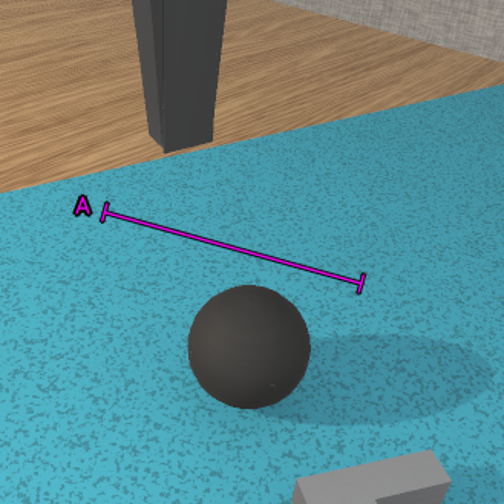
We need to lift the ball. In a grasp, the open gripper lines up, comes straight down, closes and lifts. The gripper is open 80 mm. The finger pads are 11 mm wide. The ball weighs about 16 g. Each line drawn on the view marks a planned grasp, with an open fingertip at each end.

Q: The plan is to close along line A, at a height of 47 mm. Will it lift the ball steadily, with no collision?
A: No
